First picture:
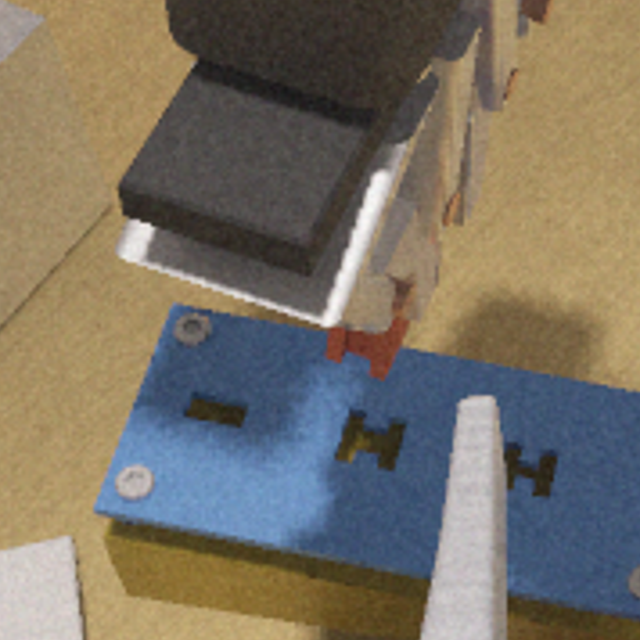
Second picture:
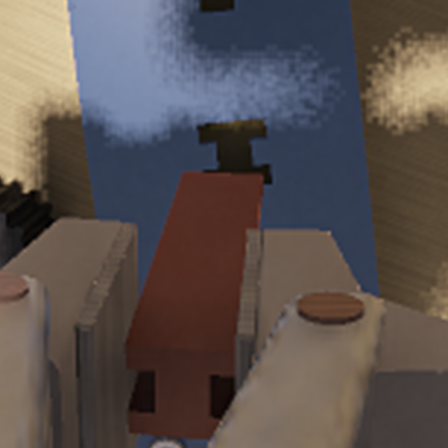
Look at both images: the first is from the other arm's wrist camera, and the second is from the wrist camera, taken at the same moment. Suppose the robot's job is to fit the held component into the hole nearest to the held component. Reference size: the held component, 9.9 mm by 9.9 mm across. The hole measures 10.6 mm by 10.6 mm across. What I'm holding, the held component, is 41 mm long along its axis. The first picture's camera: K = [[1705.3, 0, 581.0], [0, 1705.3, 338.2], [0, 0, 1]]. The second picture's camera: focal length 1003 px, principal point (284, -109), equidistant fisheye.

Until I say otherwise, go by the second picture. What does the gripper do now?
Tilt the held component's rear end 8° up in the image, pivoting on its leading end. Roll it 8° counterclockwise, as seen from its rear end. Then slide it straight in.
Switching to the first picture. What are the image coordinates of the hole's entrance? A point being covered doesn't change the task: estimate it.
(371, 439)
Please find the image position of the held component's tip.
(366, 344)
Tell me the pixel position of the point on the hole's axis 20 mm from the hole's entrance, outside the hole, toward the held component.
(368, 376)
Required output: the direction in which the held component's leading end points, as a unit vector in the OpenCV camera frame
[-0.19, 0.49, 0.85]
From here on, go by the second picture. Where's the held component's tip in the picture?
(222, 209)
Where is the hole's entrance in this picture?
(234, 154)
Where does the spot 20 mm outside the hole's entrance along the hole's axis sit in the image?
(226, 189)
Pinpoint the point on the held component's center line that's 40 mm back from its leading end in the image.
(183, 390)
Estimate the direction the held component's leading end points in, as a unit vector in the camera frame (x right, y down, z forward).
[0.03, -0.11, 0.99]
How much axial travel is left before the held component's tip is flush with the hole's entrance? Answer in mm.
29 mm
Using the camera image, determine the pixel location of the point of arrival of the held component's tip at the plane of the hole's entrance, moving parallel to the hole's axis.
(234, 154)
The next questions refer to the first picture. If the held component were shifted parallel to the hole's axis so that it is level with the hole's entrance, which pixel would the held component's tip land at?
(371, 439)
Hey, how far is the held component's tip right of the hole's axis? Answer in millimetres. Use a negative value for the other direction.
0
